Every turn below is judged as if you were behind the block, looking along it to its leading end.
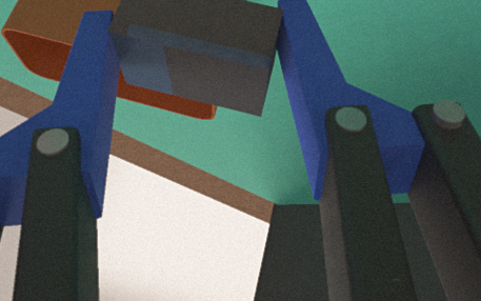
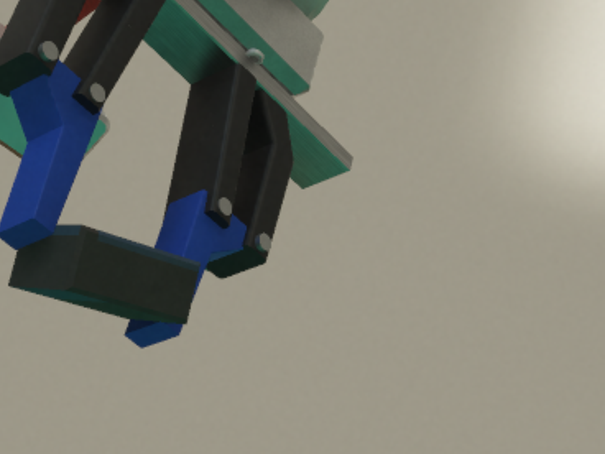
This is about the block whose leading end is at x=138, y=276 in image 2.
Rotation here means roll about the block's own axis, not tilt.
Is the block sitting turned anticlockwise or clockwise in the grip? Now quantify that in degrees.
clockwise, 19.8°
